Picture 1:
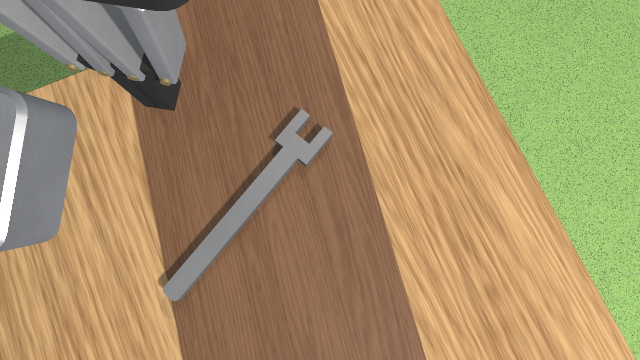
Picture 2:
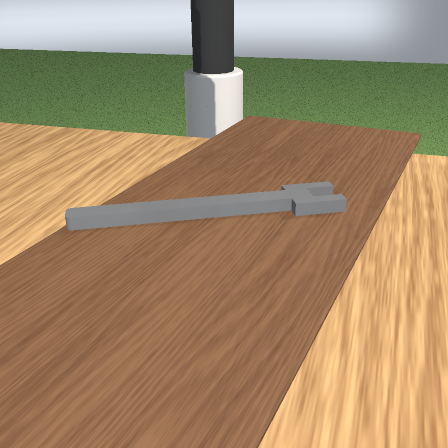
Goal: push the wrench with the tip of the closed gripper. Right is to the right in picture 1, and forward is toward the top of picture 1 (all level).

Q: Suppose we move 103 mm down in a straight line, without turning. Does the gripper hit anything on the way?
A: No.
